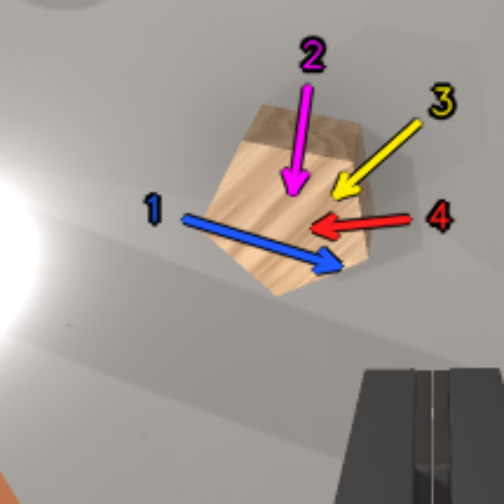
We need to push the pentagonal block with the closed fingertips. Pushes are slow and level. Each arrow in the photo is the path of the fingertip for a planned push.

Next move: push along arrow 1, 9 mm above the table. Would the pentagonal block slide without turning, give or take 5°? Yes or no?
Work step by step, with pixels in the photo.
The push goes from (186, 219) to (337, 266).
In the photo, it goes mostly right.
The center of mass is at (295, 196). Projected to the push's height, it's at (299, 184).
The push's line passes below the center of mass.
Pushing right, below the center of mass, turns it counterclockwise.
Answer: No
